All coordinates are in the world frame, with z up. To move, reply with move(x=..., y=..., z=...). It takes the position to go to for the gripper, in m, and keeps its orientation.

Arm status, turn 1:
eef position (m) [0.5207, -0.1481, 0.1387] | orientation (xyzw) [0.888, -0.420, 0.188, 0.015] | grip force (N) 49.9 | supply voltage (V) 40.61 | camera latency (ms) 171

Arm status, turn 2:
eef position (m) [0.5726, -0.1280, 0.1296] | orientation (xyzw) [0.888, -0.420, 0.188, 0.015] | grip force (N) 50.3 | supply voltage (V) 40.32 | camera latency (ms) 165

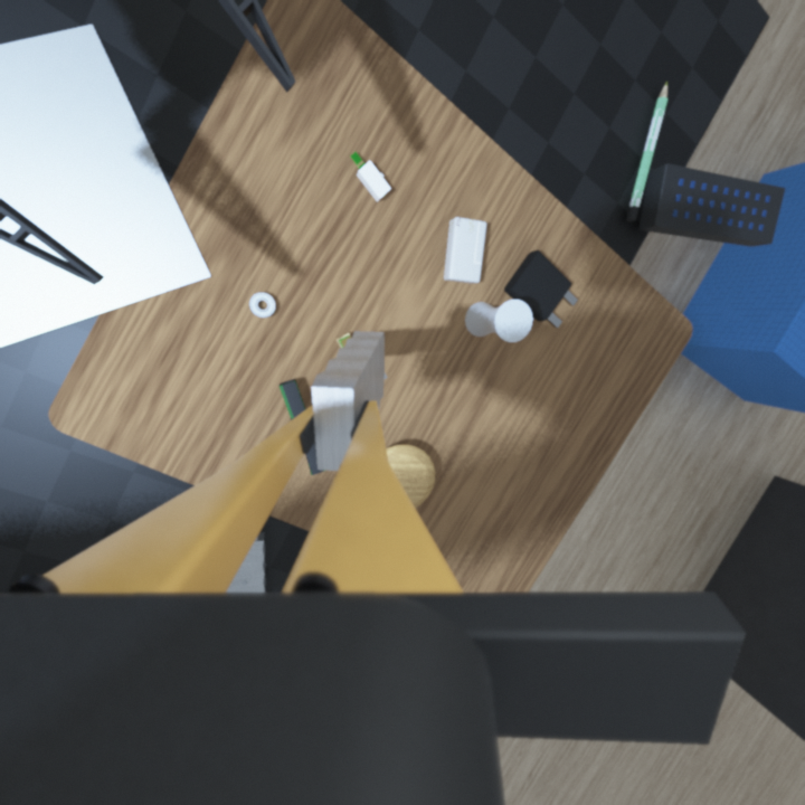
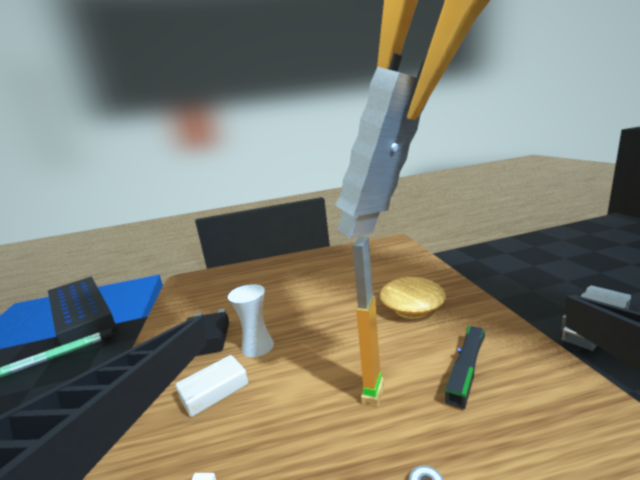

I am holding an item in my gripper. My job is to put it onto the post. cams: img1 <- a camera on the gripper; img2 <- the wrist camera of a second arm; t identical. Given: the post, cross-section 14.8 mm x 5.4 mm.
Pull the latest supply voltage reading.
40.32 V
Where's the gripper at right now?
[0.5726, -0.1280, 0.1296]
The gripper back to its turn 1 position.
move(x=0.5207, y=-0.1481, z=0.1387)
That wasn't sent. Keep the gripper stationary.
move(x=0.5726, y=-0.1280, z=0.1296)
